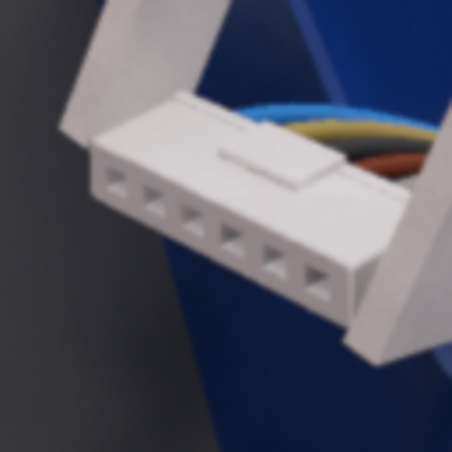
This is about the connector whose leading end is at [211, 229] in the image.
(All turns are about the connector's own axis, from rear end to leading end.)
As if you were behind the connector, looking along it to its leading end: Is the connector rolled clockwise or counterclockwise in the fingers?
Clockwise
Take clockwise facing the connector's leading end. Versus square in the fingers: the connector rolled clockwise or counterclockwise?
Counterclockwise
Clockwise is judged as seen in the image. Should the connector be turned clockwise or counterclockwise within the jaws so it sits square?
Clockwise
